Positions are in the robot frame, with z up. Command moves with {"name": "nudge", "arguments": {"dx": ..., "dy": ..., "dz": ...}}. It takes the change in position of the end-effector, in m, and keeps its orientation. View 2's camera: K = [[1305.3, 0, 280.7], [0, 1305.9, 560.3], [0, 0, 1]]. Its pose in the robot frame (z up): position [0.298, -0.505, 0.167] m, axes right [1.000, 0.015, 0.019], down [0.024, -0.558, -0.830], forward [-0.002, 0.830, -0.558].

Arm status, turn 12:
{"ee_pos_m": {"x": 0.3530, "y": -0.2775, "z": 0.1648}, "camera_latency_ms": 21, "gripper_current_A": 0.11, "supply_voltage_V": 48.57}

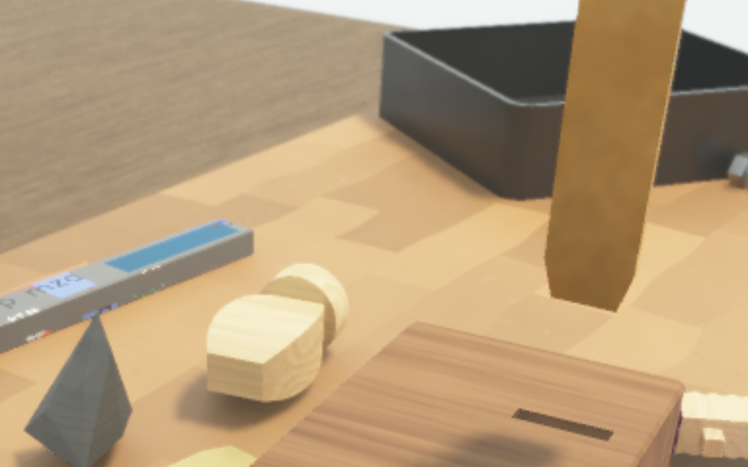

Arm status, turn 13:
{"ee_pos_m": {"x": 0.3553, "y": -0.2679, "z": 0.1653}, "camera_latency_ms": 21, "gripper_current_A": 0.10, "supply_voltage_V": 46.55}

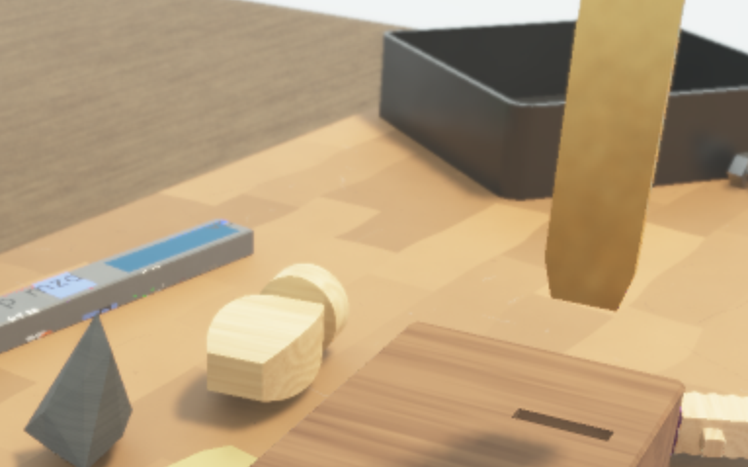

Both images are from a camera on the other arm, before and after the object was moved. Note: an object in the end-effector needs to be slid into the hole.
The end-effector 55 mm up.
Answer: {"name": "nudge", "arguments": {"dx": 0.0000, "dy": 0.0000, "dz": 0.0550}}

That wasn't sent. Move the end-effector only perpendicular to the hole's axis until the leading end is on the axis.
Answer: {"name": "nudge", "arguments": {"dx": -0.0010, "dy": -0.0022, "dz": 0.0000}}

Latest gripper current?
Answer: 0.10 A
